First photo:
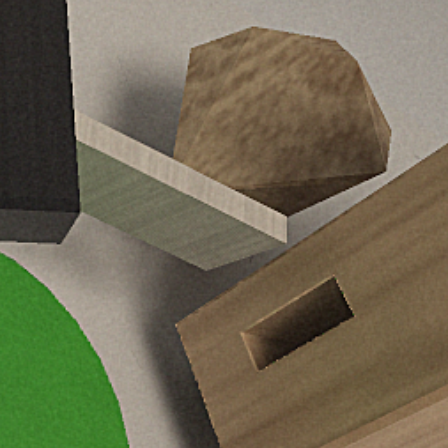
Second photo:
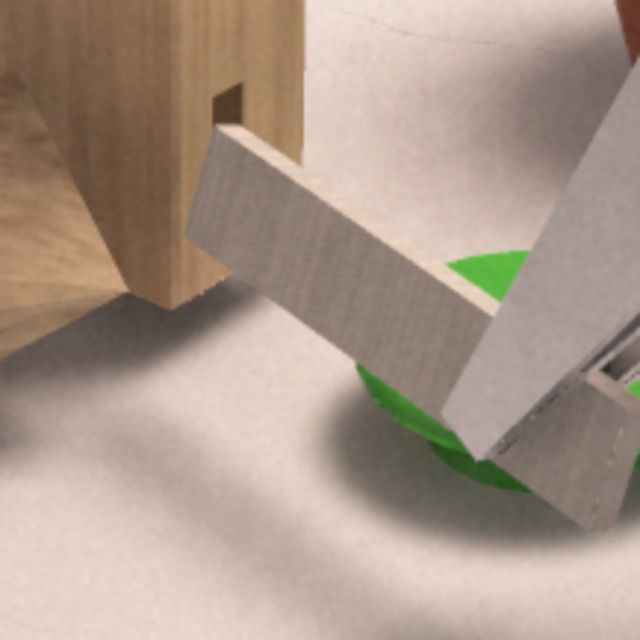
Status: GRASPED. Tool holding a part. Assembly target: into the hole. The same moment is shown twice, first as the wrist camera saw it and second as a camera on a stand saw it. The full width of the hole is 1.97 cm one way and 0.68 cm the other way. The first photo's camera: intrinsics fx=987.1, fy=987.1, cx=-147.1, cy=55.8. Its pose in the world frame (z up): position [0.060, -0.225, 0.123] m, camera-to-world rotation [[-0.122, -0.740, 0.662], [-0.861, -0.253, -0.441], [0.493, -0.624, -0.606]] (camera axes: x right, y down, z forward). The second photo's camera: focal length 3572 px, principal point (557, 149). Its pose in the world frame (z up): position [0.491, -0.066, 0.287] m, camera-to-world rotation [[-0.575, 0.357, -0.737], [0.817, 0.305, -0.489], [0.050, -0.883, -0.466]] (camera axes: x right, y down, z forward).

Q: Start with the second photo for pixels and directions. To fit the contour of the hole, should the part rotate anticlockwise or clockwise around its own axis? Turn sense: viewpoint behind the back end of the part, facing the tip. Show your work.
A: Across its tip, its midline runs from (195, 235) to (225, 124)
Matched to the hole, that would run from (209, 232) to (211, 126)
So it's rolled about 17° clockwise
So: Anticlockwise
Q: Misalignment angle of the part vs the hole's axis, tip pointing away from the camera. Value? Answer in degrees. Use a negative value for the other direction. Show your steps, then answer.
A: If it were straight, the part would be seen about 56° from end-on
It's seen about 45° from end-on
Its back end leans 56 - 45 = 11° nearer to the camera, so its tip points further from the camera
So: 11
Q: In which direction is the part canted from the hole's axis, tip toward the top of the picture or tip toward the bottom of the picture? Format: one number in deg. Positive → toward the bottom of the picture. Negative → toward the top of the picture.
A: -9
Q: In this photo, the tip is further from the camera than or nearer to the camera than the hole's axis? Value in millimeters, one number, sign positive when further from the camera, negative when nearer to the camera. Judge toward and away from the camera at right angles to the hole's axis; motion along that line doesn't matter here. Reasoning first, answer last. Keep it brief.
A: The second photo: tip at (210, 180), hole at (228, 148)
The first photo: tip at (246, 245), hole at (294, 324)
Let g be the gap along the axis, d the offset away from the second photo's camera, and s the offset downward in the second photo
s ≈ 5.3 mm
In the second photo it looks -0.7 mm out along the axis: 0.83 g + 0.56 d = -0.7
In the first photo it looks -11.2 mm across the axis (down is positive): 1.0 d + 0.02 s = -11.2
Solving: g = 6.8 mm, d = -11.3 mm
So: -11.3
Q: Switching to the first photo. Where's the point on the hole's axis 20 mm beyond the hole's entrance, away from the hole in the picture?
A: (207, 307)
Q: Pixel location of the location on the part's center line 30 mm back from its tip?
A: (99, 173)
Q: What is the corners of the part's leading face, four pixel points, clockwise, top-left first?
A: (208, 245), (287, 217), (287, 244), (207, 271)
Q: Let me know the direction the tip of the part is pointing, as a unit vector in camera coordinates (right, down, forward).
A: [0.87, 0.42, 0.25]
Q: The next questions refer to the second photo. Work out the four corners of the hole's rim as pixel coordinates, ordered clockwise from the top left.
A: (214, 98), (243, 82), (242, 198), (213, 214)
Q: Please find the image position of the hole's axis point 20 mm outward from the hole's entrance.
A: (333, 190)
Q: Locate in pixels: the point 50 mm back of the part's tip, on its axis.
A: (421, 328)
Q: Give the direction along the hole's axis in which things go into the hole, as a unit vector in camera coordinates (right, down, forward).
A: [-0.82, -0.30, 0.49]
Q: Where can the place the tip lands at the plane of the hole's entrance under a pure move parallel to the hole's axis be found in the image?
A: (175, 165)
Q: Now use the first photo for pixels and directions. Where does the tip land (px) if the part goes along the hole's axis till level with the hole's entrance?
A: (273, 251)
